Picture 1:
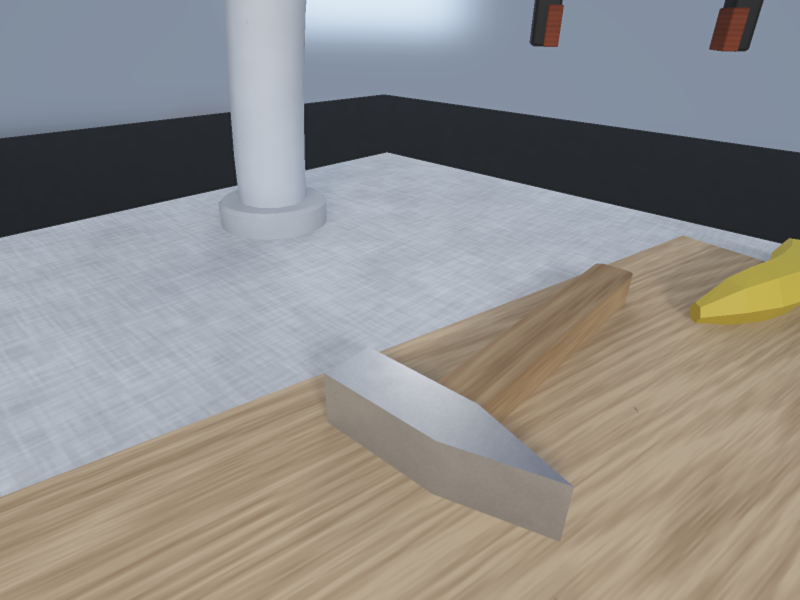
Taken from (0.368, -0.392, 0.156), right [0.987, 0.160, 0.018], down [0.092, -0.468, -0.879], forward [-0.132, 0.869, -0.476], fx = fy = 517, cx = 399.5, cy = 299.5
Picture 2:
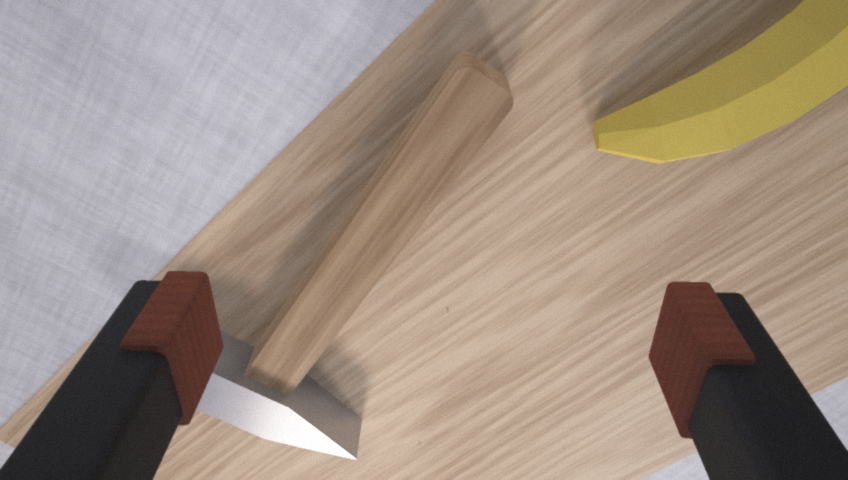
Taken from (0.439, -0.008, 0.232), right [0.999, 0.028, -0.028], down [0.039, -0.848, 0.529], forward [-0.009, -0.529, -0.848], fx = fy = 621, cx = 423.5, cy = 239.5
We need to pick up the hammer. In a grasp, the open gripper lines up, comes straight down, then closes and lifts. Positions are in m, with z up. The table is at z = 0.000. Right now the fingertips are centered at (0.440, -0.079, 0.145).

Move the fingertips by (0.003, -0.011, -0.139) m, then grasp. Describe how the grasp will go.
It swings in the fingers, since they grip too far from its center of mass.

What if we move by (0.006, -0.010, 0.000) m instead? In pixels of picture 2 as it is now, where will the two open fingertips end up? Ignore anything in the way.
(257, 355) and (676, 365)

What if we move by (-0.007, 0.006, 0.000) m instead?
(172, 284) and (623, 293)

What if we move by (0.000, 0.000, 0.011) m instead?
(195, 354) and (676, 365)

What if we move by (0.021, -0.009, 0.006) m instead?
(328, 376) and (771, 386)

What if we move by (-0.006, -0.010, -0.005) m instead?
(204, 336) and (607, 346)

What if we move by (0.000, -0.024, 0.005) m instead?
(228, 423) and (635, 434)
